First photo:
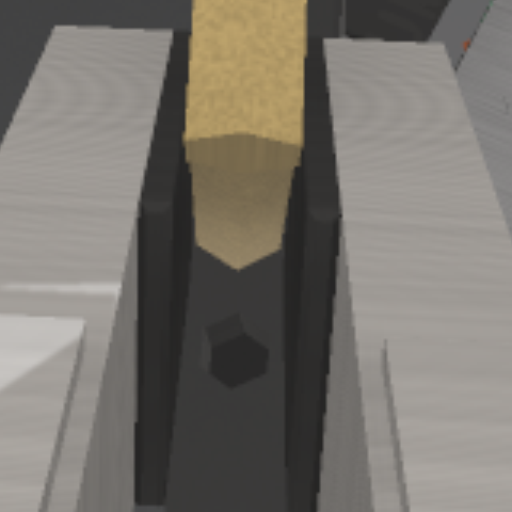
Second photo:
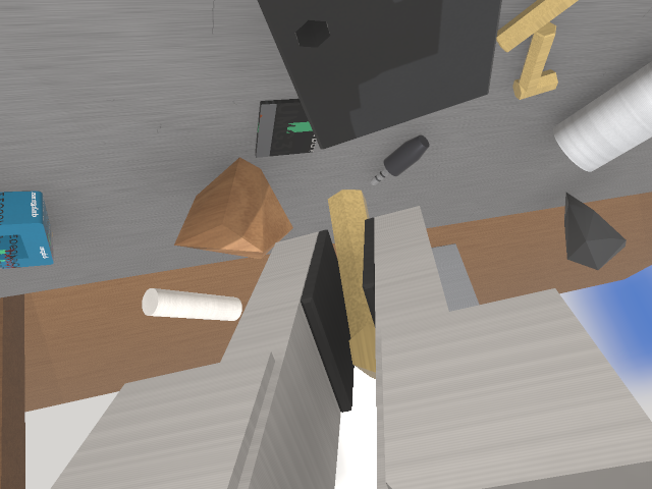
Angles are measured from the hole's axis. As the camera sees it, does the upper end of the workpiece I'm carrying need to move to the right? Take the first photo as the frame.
No
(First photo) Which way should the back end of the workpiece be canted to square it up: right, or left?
It should be canted left.
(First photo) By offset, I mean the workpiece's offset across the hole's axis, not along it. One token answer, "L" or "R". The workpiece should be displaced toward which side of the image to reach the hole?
L
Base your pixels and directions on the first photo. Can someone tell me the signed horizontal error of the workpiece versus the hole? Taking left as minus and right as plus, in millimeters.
+3.8 mm
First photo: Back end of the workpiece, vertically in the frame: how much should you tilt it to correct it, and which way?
3.9°, up
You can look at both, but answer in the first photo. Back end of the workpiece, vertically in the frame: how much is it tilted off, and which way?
3.9°, down
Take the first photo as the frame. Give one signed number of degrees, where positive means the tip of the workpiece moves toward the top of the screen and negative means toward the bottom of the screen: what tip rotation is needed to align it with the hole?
-3.9
